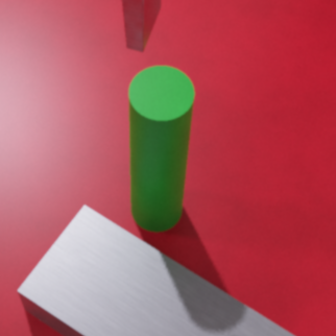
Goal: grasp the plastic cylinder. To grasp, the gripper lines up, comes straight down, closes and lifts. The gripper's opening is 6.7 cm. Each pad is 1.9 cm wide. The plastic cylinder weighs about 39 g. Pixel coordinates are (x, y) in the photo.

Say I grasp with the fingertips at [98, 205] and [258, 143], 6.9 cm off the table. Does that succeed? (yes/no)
no
